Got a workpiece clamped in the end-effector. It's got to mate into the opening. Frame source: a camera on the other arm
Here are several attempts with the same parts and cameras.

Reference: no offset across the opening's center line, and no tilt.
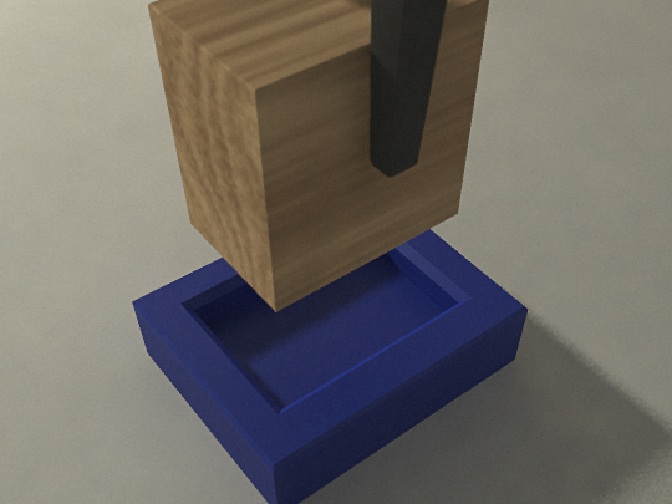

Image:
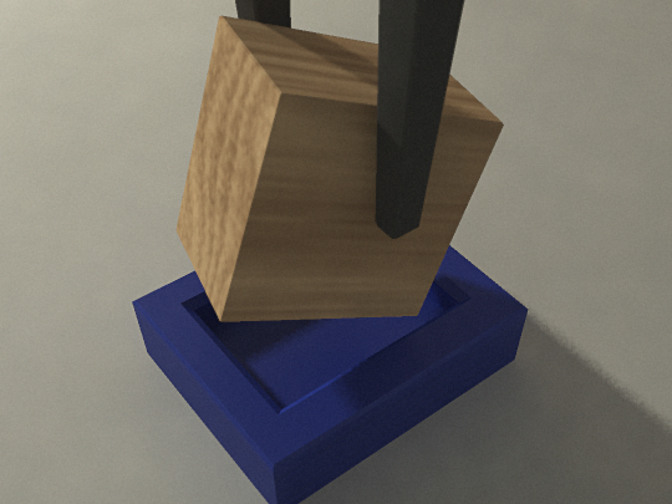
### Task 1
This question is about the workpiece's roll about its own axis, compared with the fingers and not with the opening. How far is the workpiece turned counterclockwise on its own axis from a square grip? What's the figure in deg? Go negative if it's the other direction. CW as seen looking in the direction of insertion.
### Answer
-14
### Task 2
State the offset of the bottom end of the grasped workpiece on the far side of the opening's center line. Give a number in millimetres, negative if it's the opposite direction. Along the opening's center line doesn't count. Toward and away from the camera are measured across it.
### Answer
-2.6
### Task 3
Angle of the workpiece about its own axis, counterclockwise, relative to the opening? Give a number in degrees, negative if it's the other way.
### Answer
-14
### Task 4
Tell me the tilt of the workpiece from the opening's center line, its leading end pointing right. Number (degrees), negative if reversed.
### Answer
-18
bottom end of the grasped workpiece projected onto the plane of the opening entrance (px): (300, 310)
